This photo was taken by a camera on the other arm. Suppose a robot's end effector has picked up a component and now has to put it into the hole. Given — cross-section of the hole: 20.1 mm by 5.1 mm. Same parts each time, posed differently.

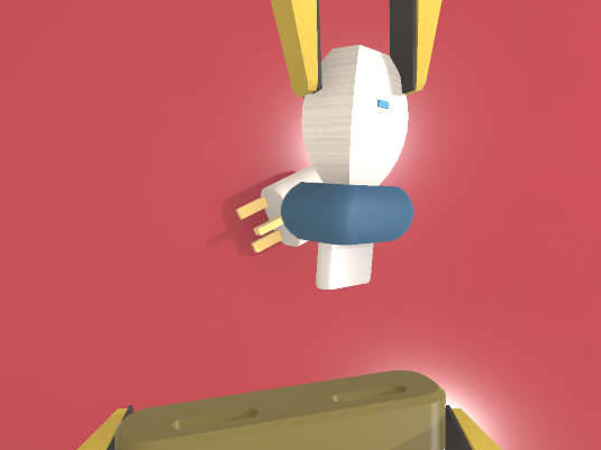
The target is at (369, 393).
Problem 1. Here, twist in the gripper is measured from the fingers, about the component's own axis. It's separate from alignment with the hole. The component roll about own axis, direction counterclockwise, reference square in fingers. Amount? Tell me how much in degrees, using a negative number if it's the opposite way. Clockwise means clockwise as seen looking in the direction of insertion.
30

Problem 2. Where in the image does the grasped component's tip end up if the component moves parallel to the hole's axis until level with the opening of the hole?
(346, 384)

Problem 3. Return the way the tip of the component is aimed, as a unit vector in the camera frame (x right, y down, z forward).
[-0.05, 0.98, 0.20]

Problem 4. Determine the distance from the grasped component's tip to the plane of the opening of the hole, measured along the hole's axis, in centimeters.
2.68 cm

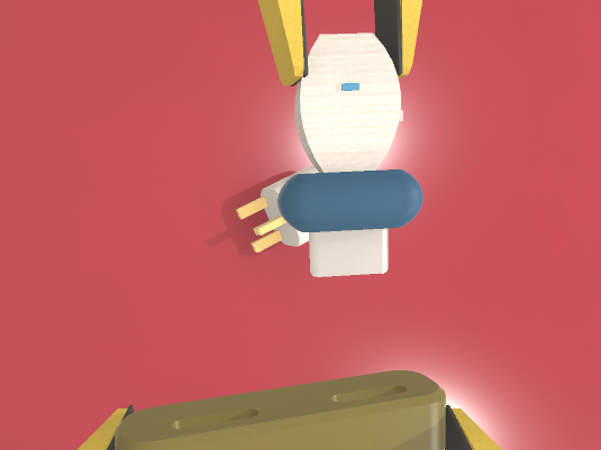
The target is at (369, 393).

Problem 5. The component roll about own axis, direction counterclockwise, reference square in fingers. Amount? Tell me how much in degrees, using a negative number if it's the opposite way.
-12

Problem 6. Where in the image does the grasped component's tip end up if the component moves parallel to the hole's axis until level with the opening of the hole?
(352, 385)

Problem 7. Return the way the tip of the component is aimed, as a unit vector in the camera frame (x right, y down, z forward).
[0.05, 0.98, 0.19]

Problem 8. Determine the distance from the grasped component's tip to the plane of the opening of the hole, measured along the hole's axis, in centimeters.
2.96 cm

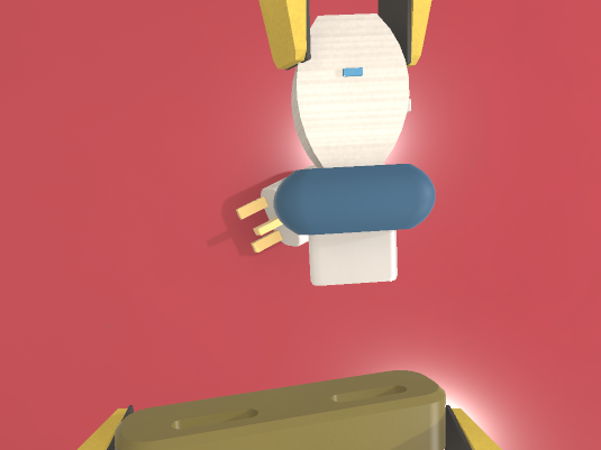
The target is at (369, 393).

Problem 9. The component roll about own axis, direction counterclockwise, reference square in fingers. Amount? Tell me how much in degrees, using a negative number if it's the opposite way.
-19

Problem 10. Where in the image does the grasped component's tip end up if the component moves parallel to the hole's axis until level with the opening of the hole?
(357, 407)

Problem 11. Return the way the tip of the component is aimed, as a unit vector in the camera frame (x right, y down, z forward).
[0.06, 0.99, 0.15]

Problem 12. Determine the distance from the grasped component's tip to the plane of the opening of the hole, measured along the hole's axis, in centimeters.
3.01 cm

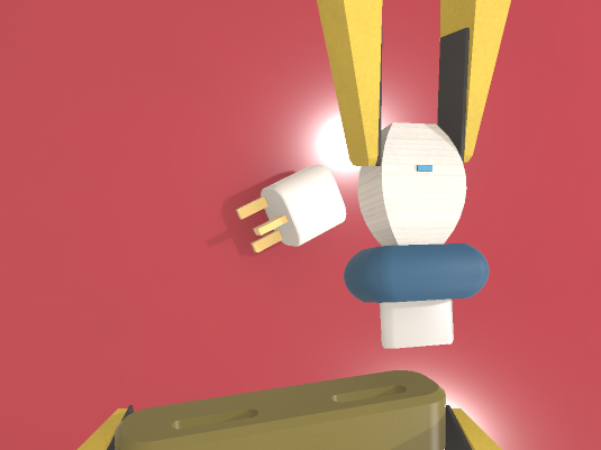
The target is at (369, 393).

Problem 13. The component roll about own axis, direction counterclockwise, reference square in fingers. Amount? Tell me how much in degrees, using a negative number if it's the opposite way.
0

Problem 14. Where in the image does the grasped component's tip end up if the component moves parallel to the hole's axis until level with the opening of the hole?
(418, 385)

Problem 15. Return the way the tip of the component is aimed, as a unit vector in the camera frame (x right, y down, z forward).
[0.05, 1.00, -0.01]

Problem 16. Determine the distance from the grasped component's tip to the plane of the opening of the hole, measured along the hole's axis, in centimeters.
1.07 cm

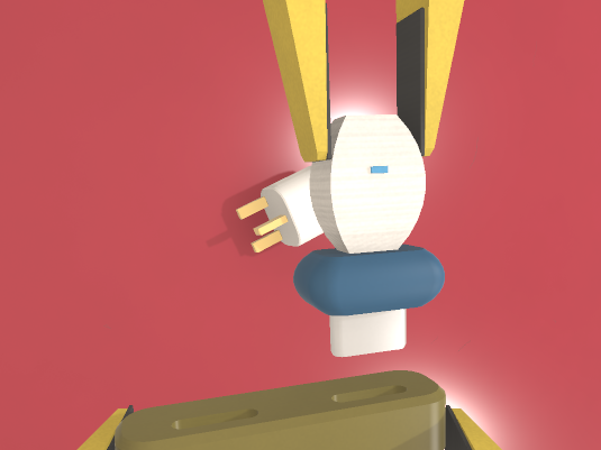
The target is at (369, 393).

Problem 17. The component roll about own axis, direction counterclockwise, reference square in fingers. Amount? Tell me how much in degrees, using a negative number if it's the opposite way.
0

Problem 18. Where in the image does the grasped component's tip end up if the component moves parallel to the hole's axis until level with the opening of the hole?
(369, 393)

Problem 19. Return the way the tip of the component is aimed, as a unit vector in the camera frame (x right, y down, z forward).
[0.05, 0.98, 0.19]

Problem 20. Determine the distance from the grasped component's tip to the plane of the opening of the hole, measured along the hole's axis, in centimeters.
1.13 cm

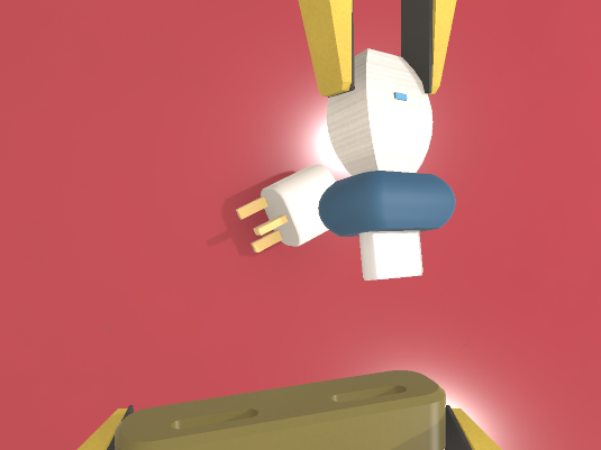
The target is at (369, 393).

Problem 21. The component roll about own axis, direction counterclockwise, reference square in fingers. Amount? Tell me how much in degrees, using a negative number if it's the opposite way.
11

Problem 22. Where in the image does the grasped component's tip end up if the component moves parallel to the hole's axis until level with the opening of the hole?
(395, 383)

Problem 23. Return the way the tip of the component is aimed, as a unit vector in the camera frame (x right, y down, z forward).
[0.09, 1.00, 0.00]

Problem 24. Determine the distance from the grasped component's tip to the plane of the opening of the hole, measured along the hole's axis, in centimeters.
2.80 cm
